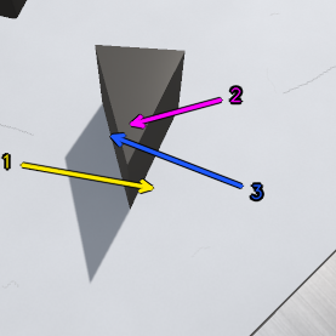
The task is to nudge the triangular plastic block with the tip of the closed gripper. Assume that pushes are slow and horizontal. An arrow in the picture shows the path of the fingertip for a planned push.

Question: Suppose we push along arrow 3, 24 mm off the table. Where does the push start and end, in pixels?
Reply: From (240, 186) to (112, 136)

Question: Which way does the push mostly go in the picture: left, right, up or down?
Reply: left

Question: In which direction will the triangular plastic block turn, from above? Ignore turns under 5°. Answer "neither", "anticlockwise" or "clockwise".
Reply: clockwise
